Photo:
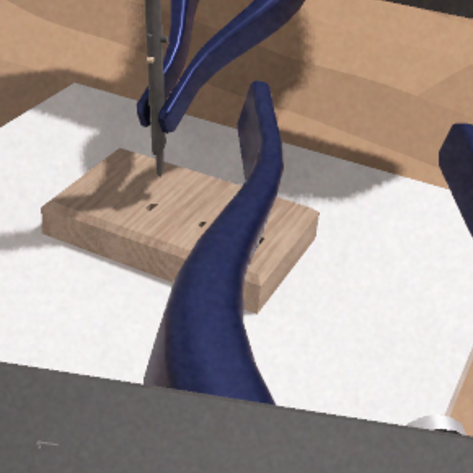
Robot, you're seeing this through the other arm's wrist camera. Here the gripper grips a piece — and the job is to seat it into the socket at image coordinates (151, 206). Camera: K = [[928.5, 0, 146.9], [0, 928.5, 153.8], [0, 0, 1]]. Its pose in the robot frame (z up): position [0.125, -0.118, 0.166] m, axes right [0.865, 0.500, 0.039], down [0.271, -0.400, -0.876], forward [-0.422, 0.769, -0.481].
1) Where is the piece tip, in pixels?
(160, 172)
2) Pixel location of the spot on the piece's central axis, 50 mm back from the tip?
(153, 16)
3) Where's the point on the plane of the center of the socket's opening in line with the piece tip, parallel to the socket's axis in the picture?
(158, 196)
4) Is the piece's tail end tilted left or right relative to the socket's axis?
Left
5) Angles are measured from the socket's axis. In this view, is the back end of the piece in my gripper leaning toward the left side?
Yes
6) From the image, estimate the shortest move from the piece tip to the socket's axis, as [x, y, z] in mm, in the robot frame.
[1.0, -6.3, 0.0]
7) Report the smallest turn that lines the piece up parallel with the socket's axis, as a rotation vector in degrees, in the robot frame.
[-8, 1, 0]
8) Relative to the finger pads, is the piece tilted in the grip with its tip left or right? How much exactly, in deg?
Right, 0.8 degrees
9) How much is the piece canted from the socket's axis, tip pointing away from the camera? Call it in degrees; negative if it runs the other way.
+6.8
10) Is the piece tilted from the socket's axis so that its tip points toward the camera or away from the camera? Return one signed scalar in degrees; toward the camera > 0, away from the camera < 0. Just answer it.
-6.8
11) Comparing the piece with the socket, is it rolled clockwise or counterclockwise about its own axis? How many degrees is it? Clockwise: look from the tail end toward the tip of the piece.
Hard to tell from this view: somewhere between 13.0 degrees clockwise and 35.0 degrees counterclockwise. I'd look again from closer, or from another side.
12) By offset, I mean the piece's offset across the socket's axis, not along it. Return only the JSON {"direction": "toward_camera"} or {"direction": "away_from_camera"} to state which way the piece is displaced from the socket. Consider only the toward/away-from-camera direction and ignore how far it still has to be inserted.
{"direction": "away_from_camera"}
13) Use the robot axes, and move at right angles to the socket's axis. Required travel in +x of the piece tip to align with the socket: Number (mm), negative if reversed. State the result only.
+1.0
